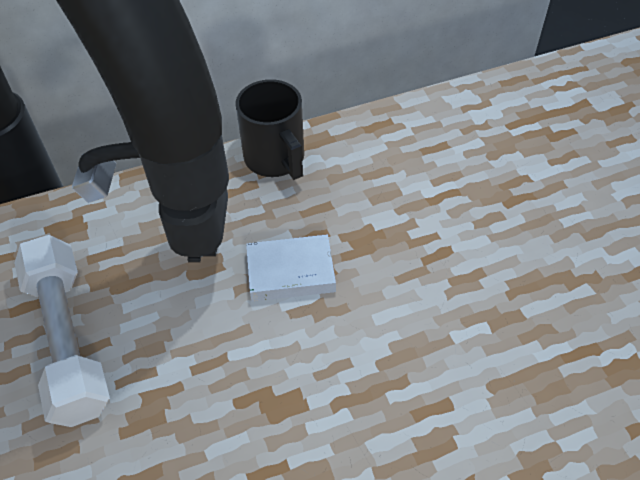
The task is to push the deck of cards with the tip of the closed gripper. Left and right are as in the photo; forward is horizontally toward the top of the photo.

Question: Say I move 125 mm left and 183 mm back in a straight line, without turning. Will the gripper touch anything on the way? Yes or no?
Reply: Yes
